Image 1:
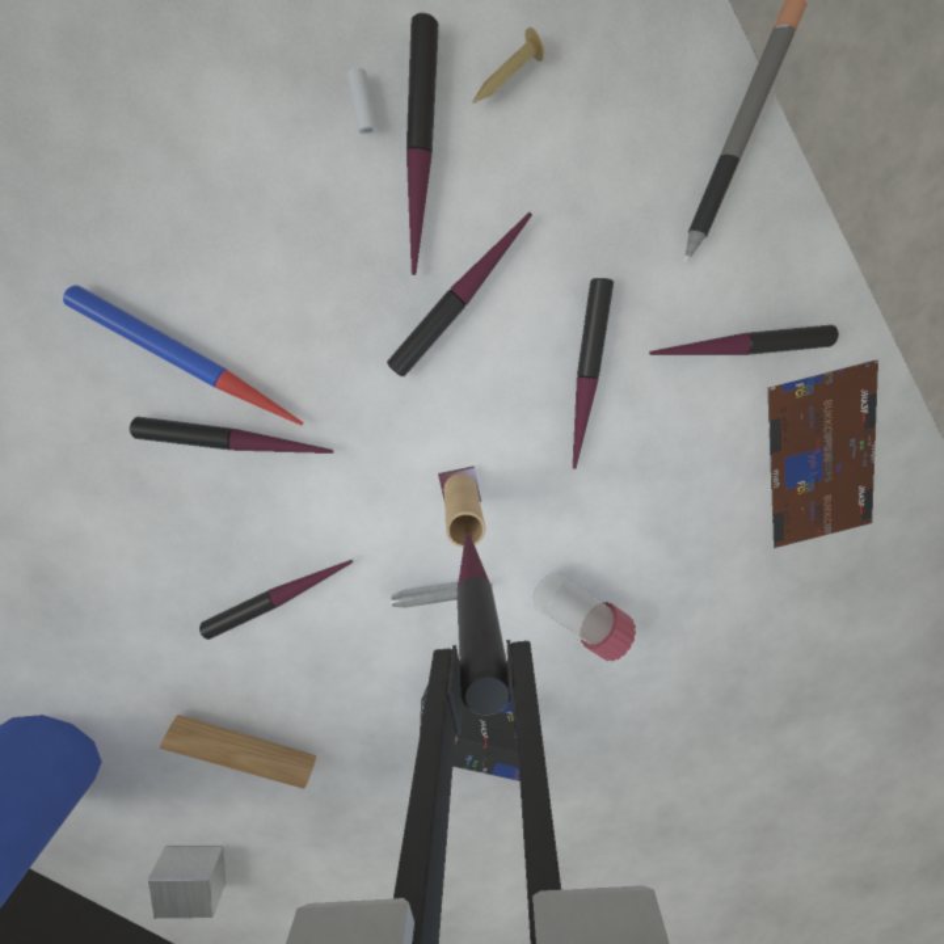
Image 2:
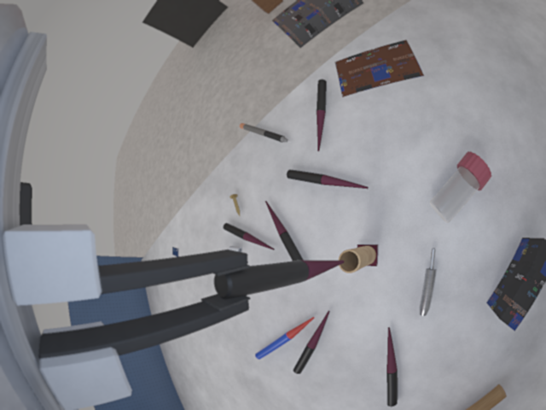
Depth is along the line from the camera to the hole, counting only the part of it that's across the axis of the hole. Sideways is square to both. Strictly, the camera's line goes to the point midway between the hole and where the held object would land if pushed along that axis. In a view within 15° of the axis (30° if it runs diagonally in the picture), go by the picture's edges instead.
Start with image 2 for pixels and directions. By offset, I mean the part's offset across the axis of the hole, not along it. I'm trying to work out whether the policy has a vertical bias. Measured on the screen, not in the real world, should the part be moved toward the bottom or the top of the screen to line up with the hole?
Bottom
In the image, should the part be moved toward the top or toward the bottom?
Bottom
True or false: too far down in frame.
False
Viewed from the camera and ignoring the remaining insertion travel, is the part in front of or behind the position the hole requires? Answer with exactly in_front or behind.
behind
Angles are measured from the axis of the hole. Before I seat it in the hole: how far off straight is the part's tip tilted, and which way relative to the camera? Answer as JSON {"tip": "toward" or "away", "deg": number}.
{"tip": "toward", "deg": 4}
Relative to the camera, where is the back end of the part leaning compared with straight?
Away from the camera
